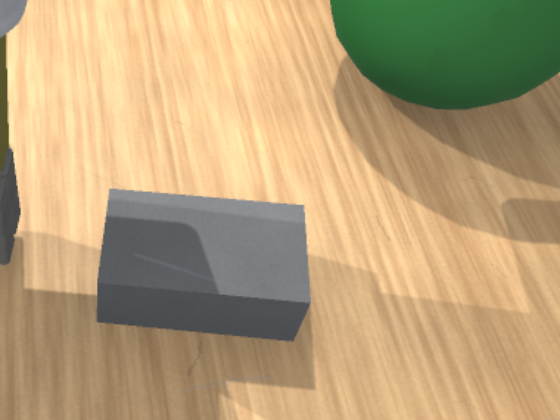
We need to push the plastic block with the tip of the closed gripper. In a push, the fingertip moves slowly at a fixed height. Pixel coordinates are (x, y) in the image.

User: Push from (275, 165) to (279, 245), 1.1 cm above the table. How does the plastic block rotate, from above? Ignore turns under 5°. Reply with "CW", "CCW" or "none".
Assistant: CW
